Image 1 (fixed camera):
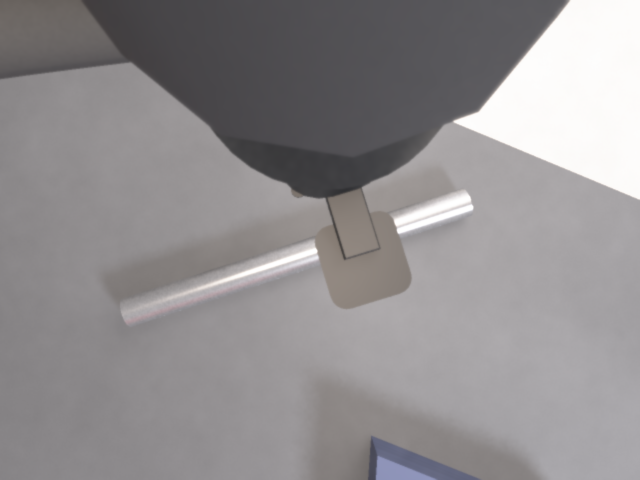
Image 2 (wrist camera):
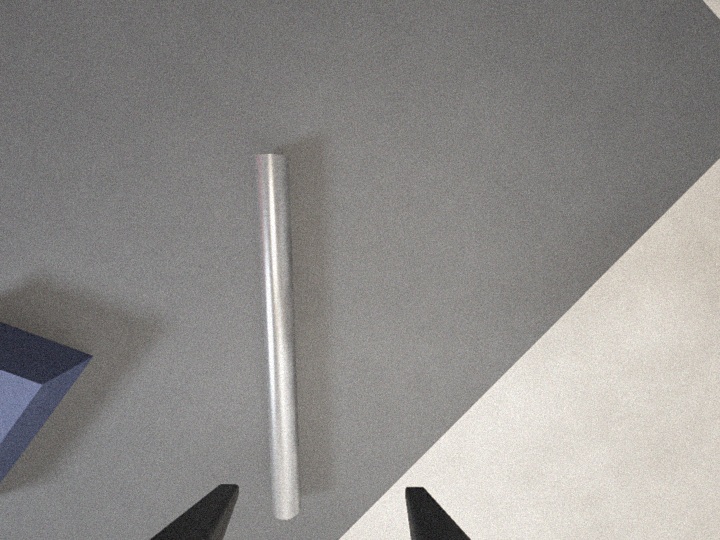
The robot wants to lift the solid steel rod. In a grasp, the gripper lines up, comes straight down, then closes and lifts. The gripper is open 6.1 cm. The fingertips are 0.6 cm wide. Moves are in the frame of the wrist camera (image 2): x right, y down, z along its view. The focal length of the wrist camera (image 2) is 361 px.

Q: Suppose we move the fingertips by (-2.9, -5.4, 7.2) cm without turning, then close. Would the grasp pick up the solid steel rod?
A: Yes

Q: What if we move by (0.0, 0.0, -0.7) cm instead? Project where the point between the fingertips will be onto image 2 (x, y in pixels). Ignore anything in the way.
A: (319, 503)

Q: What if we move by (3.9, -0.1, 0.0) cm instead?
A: (427, 488)

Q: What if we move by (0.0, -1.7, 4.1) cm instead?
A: (331, 402)

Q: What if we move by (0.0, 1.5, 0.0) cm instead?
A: (322, 530)

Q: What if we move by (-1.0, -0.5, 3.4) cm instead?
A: (308, 436)

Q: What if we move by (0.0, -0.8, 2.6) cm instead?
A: (328, 435)

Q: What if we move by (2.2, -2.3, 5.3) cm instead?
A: (374, 382)
